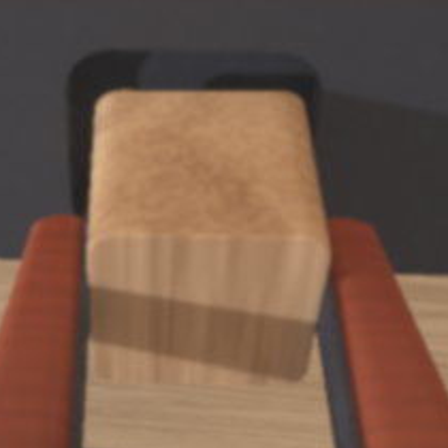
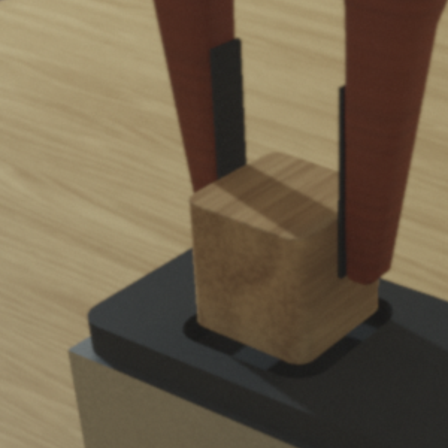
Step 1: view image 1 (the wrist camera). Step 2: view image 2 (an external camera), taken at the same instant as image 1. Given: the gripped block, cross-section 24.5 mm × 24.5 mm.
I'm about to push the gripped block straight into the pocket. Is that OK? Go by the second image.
Yes. It's lined up and straight, so slide it straight in.
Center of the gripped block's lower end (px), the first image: (195, 169)
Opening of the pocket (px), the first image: (188, 151)
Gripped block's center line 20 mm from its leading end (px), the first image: (201, 288)
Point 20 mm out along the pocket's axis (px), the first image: (188, 267)
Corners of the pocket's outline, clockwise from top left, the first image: (63, 48), (329, 52), (297, 241), (72, 233)
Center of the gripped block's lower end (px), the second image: (289, 313)
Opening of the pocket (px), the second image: (289, 318)
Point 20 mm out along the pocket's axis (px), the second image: (284, 220)
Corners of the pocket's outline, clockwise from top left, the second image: (168, 331), (275, 261), (406, 306), (306, 386)
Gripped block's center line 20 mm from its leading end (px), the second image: (286, 214)
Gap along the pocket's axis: 2 mm
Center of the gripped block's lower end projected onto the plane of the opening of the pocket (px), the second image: (289, 323)
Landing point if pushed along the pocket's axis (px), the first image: (195, 158)
